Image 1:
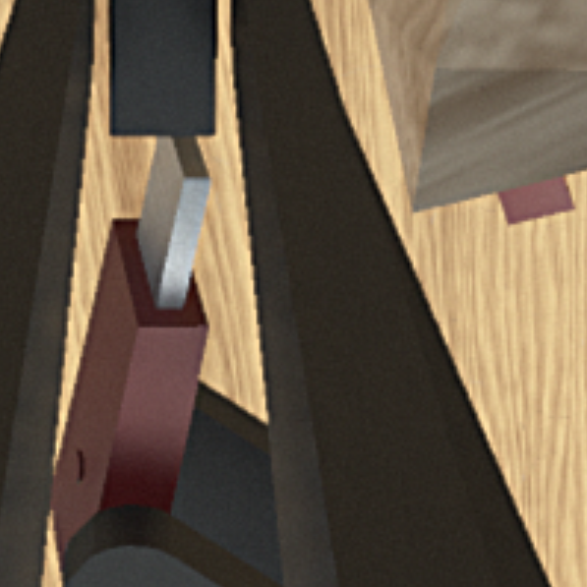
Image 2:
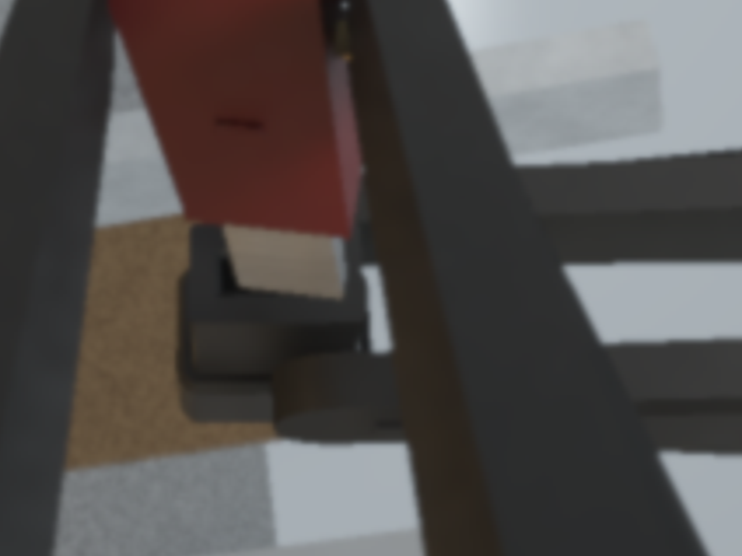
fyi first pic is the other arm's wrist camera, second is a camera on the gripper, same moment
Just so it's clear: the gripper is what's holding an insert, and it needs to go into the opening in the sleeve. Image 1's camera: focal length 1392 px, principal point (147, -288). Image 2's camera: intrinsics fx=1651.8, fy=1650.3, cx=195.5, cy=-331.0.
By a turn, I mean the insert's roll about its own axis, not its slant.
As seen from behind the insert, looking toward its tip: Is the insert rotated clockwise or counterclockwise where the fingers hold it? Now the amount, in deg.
Clockwise, 12°
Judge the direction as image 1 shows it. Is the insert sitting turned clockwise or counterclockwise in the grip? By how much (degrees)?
Counterclockwise, 12°
